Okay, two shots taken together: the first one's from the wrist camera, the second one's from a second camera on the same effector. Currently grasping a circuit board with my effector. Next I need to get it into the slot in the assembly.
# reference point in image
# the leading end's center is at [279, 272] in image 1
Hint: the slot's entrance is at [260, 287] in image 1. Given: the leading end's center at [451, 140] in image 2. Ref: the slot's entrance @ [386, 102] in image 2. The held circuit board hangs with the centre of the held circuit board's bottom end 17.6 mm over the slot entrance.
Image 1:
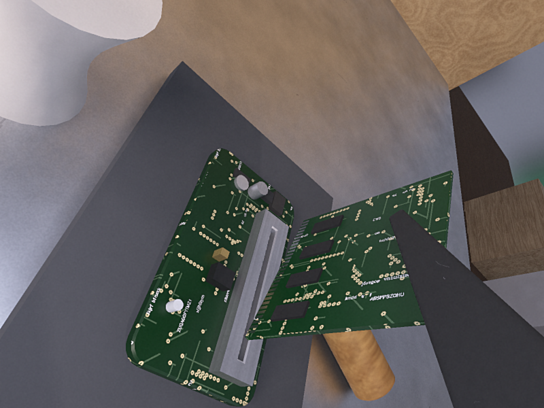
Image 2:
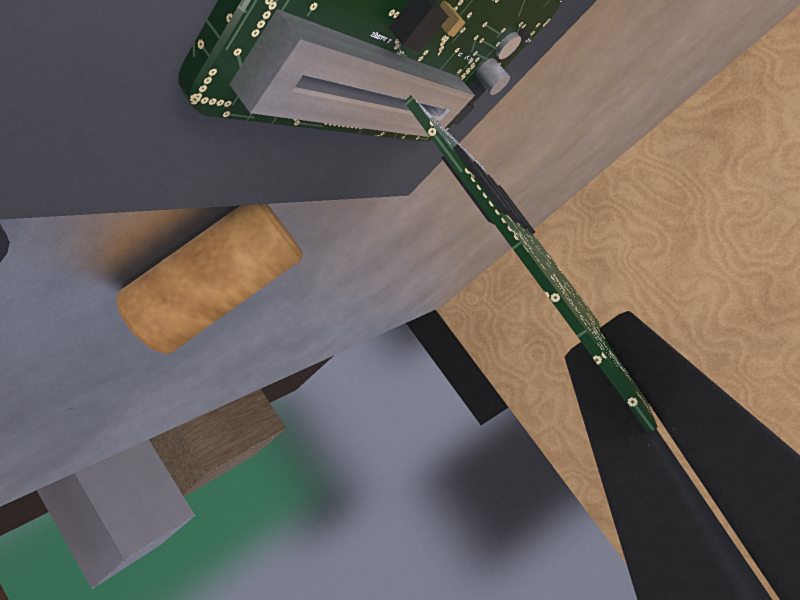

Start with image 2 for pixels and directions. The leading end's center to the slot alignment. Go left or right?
left

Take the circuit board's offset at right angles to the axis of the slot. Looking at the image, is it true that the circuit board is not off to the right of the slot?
No

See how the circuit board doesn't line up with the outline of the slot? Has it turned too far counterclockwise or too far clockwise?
clockwise

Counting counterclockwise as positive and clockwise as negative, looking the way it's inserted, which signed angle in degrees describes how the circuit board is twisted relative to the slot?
-14.0°

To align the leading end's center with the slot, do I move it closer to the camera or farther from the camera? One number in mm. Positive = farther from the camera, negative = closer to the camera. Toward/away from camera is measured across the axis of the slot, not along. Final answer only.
2.1

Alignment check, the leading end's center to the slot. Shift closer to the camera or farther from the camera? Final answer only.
farther

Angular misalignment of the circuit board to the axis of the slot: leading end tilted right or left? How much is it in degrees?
2.0 degrees right

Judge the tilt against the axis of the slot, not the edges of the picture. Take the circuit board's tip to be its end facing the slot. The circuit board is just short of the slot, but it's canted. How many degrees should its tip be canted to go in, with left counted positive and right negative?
+2.0°

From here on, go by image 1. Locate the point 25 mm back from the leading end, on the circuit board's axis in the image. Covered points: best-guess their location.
[331, 259]

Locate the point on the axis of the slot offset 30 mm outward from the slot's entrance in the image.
[314, 272]

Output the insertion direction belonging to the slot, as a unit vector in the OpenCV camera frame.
[-0.69, 0.32, 0.65]

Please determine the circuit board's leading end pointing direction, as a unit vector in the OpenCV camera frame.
[-0.71, 0.29, 0.65]

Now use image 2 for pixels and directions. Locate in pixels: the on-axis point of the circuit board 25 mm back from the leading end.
[520, 232]

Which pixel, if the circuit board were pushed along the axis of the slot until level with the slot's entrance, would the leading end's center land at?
[403, 81]

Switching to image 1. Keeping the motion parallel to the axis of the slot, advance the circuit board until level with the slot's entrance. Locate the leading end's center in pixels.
[249, 280]

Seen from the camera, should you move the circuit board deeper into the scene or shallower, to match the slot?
Deeper

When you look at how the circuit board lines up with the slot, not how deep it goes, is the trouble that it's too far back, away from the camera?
No
